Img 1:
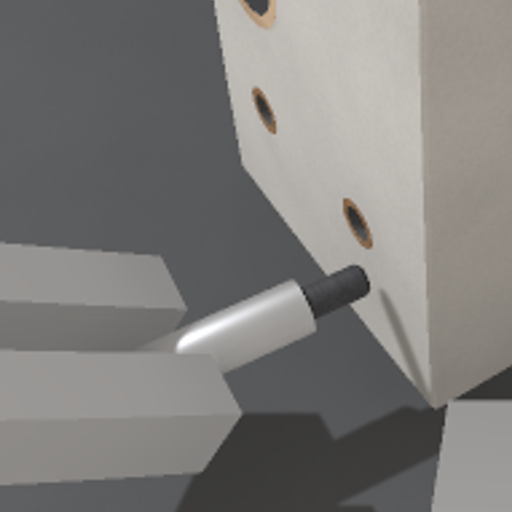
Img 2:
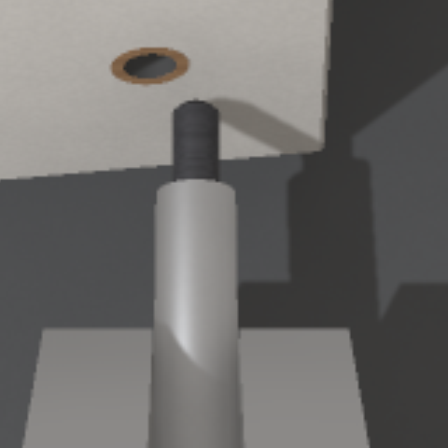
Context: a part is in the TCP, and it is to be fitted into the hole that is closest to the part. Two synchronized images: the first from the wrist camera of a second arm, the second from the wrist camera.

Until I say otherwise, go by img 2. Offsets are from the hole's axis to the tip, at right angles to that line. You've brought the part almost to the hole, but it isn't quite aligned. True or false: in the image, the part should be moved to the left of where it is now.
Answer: True
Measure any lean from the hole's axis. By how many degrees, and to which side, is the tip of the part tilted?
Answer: 4° to the right
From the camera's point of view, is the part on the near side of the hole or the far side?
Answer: The far side.
